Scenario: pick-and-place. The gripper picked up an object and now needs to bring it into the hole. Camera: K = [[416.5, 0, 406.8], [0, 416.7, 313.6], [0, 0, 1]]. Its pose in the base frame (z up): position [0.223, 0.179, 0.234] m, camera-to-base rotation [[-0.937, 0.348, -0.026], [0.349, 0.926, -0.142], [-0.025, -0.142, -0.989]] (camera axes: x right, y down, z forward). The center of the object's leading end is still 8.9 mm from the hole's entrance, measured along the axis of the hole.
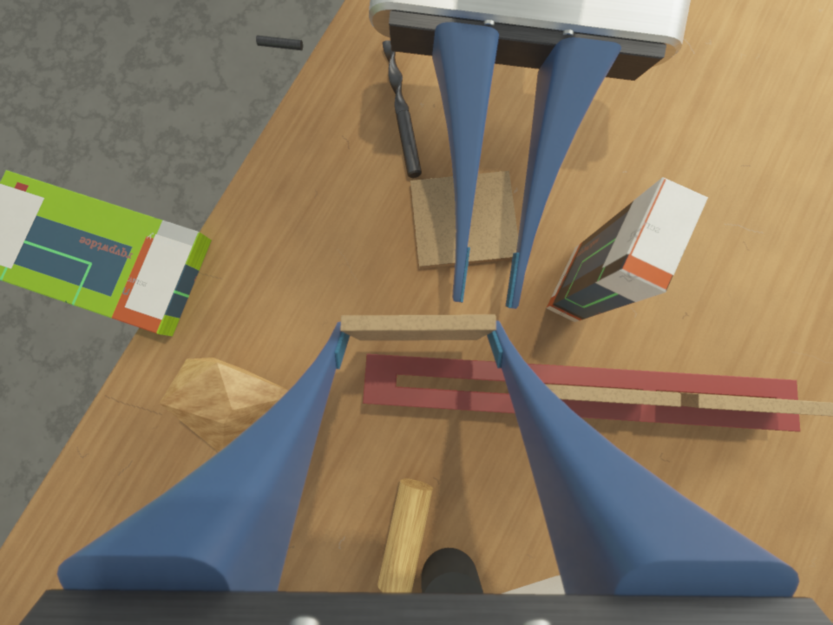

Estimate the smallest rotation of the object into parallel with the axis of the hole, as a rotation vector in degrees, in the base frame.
[0, 0, 0]

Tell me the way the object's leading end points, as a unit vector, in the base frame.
[-0.01, 0.00, -1.00]

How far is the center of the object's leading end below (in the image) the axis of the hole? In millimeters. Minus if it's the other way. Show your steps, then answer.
Leading end at (418, 334), hole at (453, 384)
Gap along the axis ≈ 8.9 mm
Pushed straight in, it lands at (418, 336)
Its miss has a component of 47.8 px toward the top of the picture
Scale that way ≈ 1.98 px/mm
Offset = 47.8 / 1.98 = 24.1 mm
=> -24.1

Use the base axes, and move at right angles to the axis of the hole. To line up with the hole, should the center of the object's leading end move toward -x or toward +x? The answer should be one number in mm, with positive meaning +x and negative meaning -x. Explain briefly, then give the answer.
Move to the right ≈ 17.6 mm, along [-0.94, 0.35, 0.00]
Move toward the bottom of the picture ≈ 24.2 mm, along [0.35, 0.94, 0.00]
x: 17.6 × -0.94 + 24.2 × 0.35 = -8.1 mm
=> -8.1

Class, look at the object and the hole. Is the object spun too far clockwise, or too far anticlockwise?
anticlockwise

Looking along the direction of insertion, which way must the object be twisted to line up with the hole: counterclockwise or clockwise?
clockwise

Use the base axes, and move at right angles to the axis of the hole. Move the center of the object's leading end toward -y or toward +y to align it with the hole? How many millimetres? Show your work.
Move to the right ≈ 17.6 mm, along [-0.94, 0.35, 0.00]
Move toward the bottom of the picture ≈ 24.2 mm, along [0.35, 0.94, 0.00]
y: 17.6 × 0.35 + 24.2 × 0.94 = 28.9 mm
=> +y, 28.9 mm

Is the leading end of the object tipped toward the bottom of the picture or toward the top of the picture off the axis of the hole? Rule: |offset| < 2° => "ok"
ok

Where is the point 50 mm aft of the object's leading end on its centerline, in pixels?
(417, 323)

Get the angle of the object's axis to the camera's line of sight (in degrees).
5°

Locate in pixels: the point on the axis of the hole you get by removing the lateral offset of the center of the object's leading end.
(455, 384)
